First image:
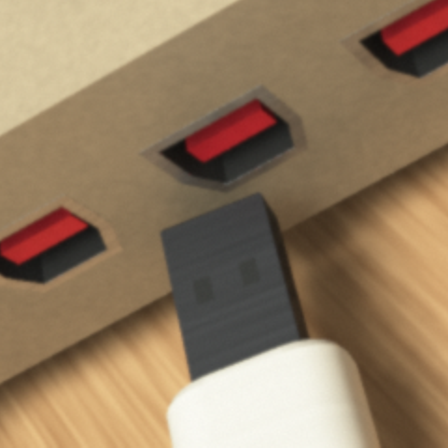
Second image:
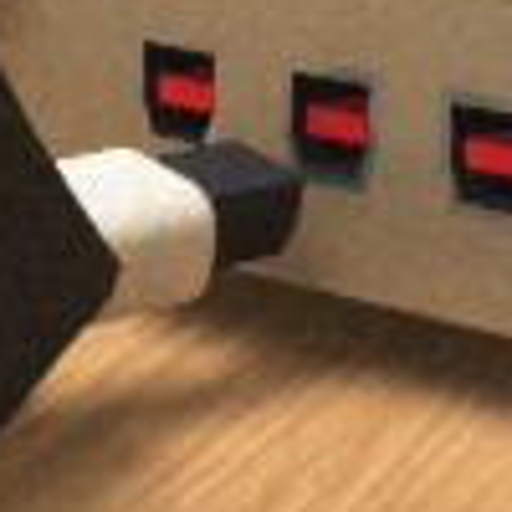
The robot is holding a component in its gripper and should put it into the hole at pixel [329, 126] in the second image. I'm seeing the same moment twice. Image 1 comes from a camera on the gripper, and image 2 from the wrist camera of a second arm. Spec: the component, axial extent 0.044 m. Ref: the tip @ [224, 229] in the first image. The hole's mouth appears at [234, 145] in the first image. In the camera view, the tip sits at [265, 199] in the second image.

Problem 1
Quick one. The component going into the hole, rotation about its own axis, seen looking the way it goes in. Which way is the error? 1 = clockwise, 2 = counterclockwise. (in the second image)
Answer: 1

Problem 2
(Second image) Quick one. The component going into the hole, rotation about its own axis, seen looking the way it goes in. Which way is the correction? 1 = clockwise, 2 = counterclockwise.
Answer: 2

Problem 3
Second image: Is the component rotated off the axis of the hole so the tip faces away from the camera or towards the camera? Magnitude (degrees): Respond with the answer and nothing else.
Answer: towards, 1 deg

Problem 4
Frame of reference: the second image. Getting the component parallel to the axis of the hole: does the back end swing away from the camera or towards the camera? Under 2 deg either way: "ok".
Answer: ok

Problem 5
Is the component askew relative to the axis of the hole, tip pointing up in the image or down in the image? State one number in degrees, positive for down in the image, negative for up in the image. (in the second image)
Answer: -2

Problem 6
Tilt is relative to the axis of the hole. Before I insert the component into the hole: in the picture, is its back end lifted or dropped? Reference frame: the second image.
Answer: Dropped

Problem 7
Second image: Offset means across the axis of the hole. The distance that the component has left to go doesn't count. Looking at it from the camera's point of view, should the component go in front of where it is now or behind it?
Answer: front

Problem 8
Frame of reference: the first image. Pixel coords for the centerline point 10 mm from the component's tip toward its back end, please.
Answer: [255, 356]

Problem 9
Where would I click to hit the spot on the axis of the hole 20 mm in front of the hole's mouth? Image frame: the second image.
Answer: [148, 154]

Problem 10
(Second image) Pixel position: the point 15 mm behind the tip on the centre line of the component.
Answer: [130, 230]

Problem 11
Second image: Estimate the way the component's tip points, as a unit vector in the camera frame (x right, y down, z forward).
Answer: [0.60, -0.26, 0.75]

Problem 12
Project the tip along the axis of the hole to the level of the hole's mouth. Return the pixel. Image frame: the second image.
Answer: [279, 196]

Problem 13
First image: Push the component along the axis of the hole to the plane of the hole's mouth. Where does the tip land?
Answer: [220, 210]

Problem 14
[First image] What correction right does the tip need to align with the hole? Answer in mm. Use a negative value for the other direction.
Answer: +2.1

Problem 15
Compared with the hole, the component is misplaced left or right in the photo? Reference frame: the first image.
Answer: Left

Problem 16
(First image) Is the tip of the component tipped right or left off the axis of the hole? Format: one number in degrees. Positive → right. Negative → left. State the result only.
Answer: -1
